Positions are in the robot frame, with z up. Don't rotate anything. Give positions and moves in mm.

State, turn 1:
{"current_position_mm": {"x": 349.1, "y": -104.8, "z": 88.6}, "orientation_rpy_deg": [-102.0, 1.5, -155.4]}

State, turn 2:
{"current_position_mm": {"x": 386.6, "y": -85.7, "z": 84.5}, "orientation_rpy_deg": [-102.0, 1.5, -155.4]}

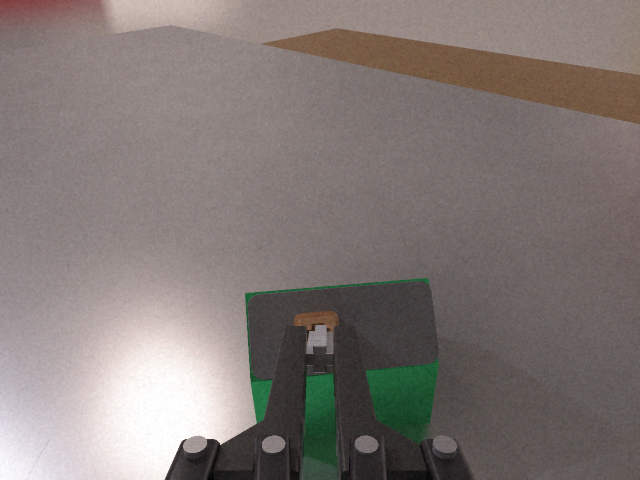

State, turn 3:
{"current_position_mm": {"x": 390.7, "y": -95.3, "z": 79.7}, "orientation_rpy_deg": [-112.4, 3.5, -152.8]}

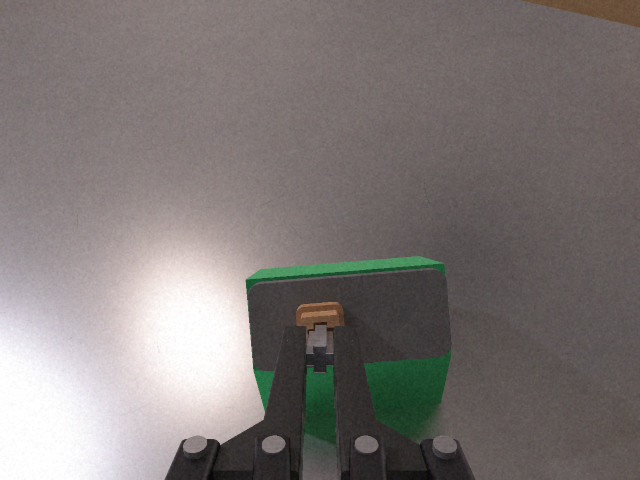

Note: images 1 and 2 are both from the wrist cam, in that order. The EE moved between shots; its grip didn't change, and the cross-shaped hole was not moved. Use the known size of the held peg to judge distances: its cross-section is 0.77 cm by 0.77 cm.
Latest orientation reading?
[-112.4, 3.5, -152.8]
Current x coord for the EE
390.7
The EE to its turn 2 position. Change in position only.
{"x": -4.1, "y": 9.6, "z": 4.8}
